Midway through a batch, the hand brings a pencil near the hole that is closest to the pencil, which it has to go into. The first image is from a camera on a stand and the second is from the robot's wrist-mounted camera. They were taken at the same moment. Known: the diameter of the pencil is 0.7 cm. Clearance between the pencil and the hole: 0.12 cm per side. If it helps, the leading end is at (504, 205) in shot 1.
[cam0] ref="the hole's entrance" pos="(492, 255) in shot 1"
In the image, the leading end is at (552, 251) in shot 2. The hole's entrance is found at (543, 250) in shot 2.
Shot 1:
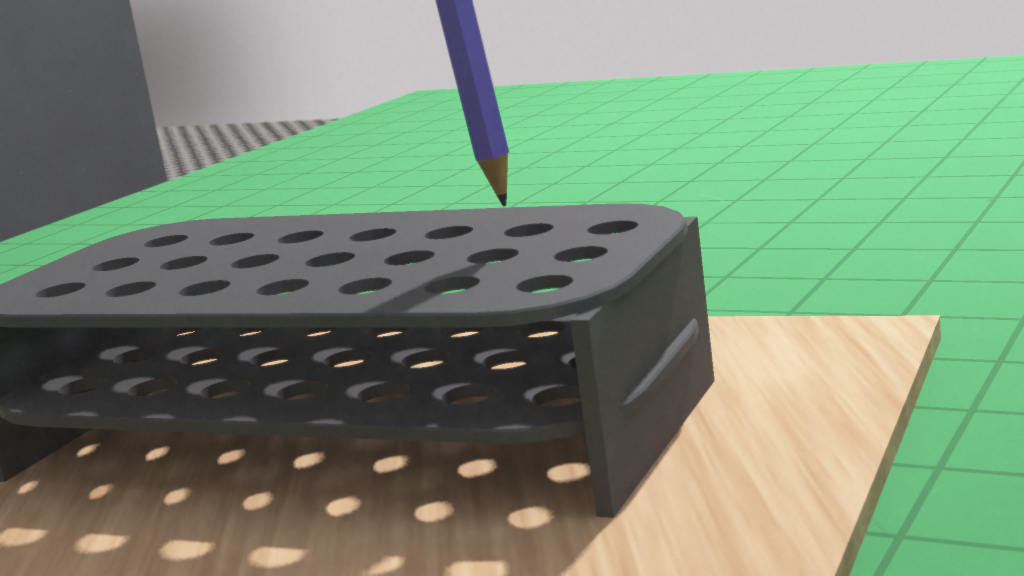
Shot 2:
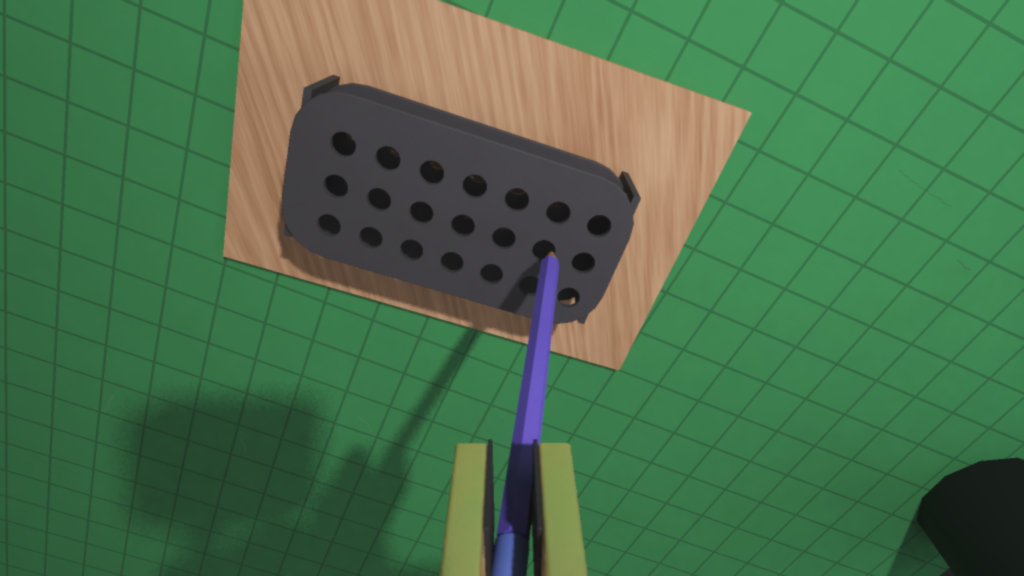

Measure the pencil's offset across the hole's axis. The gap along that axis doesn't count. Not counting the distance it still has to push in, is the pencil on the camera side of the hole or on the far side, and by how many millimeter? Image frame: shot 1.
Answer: On the far side, 3 mm.
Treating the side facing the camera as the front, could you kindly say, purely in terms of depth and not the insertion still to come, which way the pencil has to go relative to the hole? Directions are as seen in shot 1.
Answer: Toward the front
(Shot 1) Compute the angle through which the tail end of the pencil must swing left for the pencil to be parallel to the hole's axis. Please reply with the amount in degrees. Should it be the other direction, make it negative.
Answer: -6
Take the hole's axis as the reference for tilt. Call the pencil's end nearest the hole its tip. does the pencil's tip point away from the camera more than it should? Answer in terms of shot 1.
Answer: yes
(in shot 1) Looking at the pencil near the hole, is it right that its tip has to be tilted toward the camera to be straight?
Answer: Yes
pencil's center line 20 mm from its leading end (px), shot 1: (478, 98)
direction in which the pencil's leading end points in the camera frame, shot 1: [0.23, 0.92, 0.32]
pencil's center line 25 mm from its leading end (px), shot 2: (547, 285)
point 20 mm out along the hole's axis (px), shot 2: (544, 273)
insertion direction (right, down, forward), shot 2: [0.03, -0.47, 0.88]
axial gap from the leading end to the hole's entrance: 8 mm
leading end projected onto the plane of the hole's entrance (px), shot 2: (551, 242)
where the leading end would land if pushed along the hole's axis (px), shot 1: (510, 248)
